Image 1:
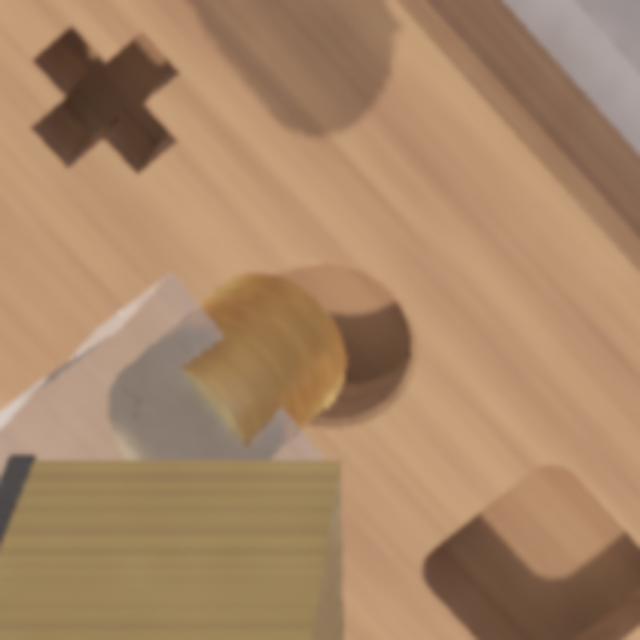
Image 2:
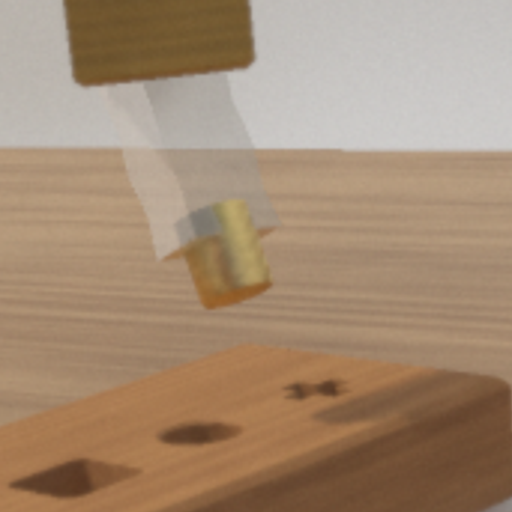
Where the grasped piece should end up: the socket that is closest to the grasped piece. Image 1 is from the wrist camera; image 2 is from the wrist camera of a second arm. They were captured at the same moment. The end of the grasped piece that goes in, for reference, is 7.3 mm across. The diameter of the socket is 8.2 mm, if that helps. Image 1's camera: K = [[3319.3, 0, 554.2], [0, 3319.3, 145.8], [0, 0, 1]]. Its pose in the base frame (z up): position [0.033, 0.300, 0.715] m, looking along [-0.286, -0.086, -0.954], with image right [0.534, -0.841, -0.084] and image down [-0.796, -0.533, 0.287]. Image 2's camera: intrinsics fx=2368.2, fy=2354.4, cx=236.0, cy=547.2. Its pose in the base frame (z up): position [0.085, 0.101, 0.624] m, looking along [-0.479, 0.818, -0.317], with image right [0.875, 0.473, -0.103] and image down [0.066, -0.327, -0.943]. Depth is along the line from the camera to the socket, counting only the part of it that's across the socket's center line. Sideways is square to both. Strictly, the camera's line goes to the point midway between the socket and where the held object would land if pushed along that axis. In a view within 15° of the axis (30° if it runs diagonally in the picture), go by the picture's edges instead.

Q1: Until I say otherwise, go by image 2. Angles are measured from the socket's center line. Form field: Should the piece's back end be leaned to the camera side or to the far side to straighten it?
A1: The back end should be leaned 23.9° to the camera side.

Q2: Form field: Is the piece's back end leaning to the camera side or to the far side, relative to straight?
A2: The back end leans 23.9° to the far side.

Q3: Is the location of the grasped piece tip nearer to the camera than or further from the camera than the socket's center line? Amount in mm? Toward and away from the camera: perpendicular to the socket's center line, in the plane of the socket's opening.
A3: 0.4 mm further

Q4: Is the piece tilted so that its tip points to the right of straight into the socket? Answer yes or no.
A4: yes

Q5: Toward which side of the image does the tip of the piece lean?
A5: Right

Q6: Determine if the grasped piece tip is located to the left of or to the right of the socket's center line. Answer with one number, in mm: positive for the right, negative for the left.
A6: 4.9
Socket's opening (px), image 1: (328, 344)
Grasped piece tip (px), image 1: (280, 339)
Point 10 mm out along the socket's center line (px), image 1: (296, 418)
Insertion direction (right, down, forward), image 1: [0.08, -0.29, 0.95]
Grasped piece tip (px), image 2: (238, 295)
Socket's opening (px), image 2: (201, 431)
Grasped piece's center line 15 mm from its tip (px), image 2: (187, 150)
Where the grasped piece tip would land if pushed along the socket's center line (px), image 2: (252, 425)
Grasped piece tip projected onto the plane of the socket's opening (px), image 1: (323, 249)

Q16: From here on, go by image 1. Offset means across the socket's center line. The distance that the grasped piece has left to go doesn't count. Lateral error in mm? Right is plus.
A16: -2.2 mm

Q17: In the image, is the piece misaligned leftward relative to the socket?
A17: Yes

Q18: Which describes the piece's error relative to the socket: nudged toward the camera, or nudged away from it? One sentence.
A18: It's nudged toward the camera.
